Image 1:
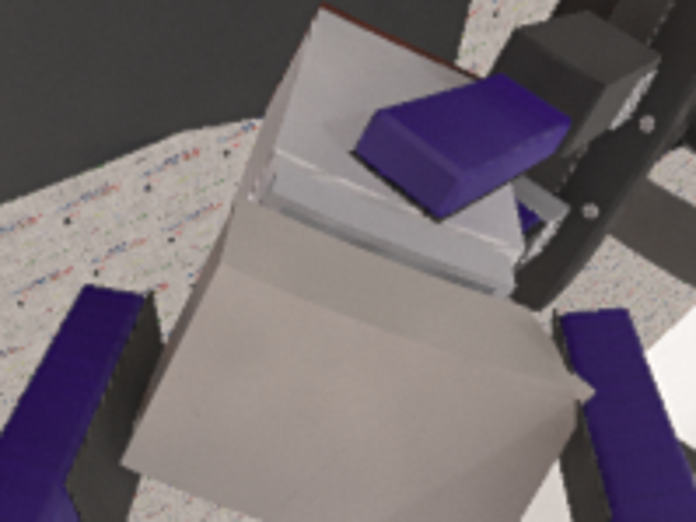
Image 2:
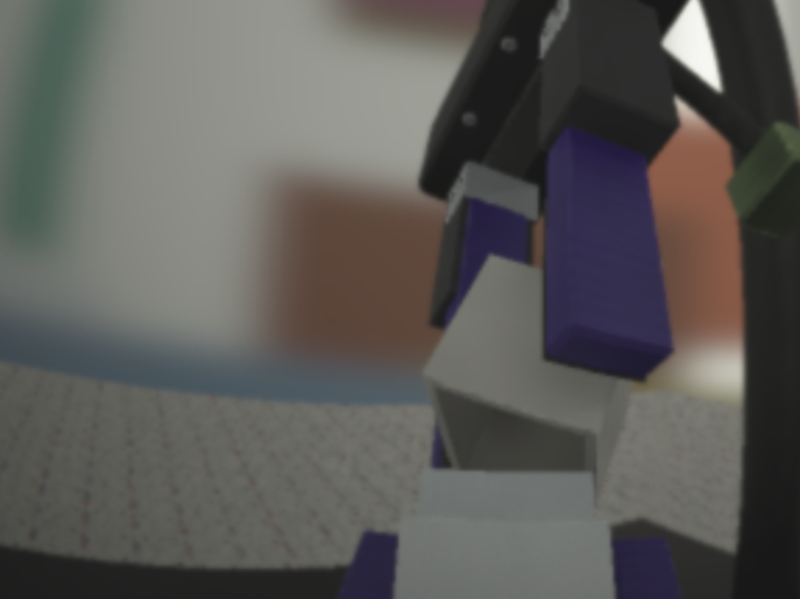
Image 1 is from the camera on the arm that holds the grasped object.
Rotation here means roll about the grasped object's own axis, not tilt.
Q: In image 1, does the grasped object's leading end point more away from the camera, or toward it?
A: away
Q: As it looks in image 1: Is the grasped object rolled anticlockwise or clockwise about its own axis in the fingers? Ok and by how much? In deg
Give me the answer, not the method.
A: clockwise, 25°
